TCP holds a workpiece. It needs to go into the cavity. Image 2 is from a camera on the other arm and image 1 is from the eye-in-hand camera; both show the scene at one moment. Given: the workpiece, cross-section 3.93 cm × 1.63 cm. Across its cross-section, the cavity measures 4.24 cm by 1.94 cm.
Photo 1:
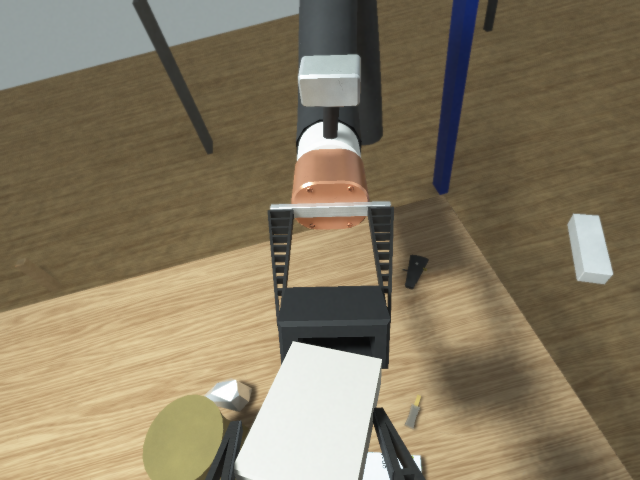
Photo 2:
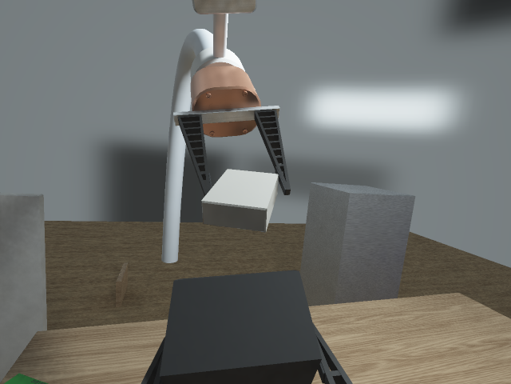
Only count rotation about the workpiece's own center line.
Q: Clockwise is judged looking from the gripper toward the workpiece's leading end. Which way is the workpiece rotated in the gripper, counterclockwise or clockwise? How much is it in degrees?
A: 4° counterclockwise

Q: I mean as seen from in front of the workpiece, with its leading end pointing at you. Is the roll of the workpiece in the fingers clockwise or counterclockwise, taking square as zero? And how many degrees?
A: 4° clockwise

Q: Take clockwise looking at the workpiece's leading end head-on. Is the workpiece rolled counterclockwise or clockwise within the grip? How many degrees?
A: 4° clockwise
